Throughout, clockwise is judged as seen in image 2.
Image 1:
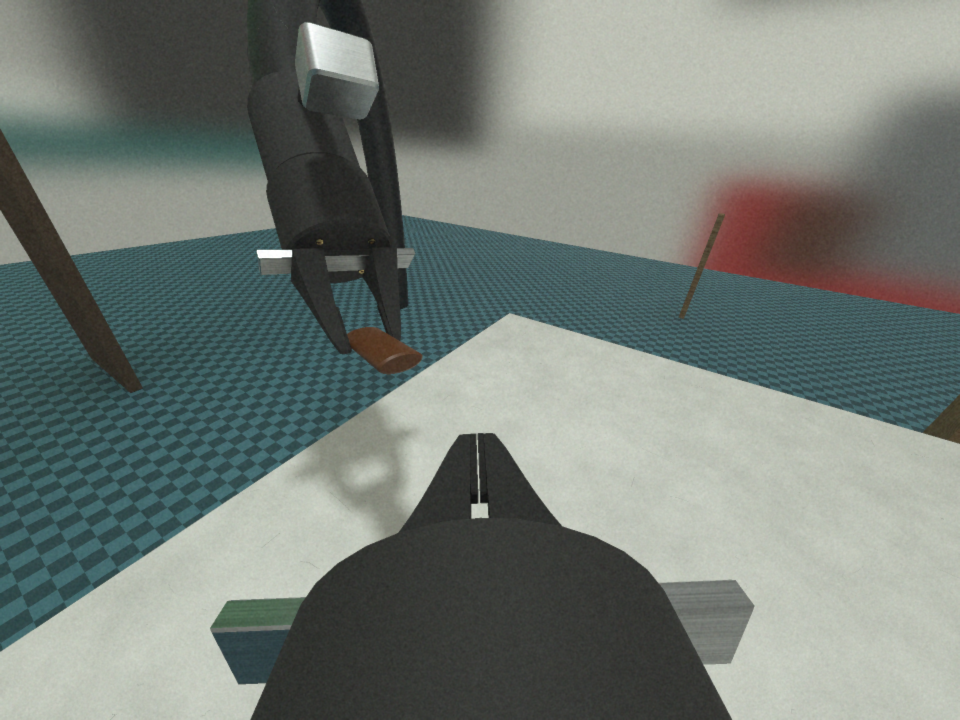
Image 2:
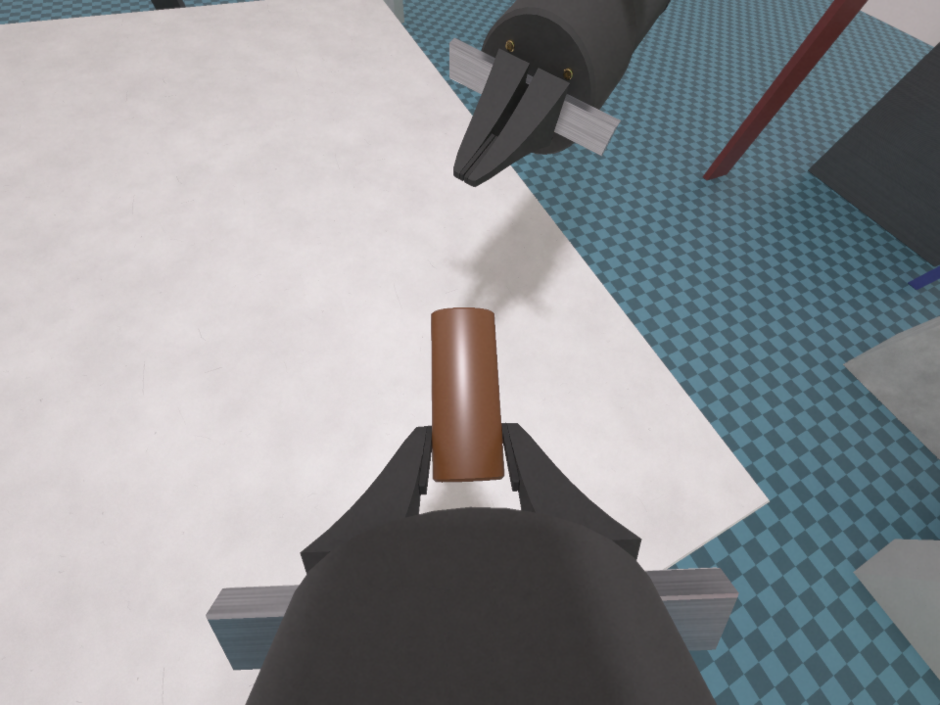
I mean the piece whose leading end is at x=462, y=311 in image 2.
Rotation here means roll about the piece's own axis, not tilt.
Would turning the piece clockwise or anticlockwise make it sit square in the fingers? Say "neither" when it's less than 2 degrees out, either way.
anticlockwise
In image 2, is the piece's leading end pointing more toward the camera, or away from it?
away
